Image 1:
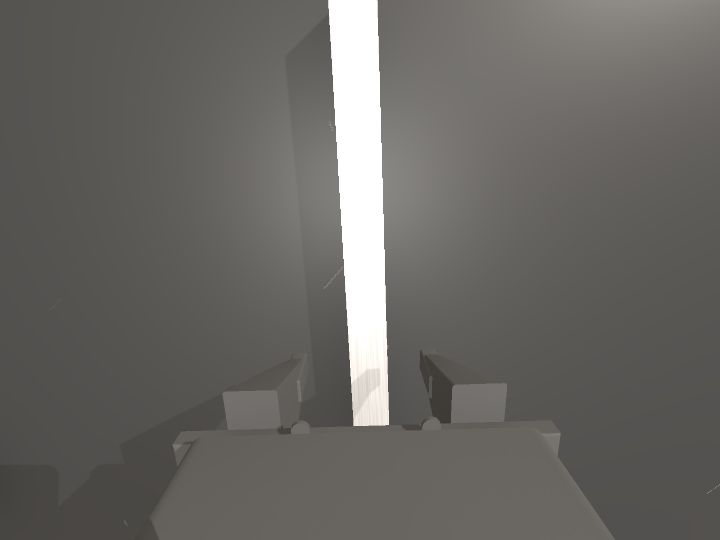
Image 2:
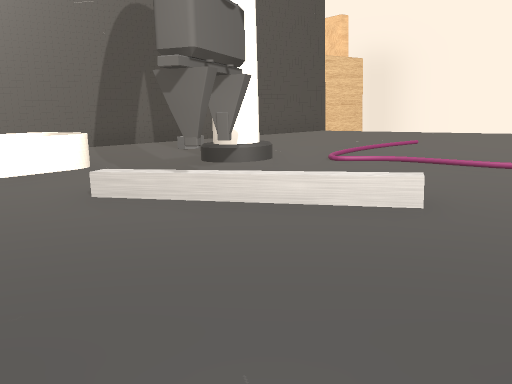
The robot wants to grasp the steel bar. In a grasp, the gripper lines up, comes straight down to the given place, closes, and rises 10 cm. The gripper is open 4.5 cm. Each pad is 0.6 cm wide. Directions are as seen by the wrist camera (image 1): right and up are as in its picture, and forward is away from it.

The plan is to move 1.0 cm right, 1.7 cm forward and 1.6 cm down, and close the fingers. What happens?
The fingers miss it, and close on air.
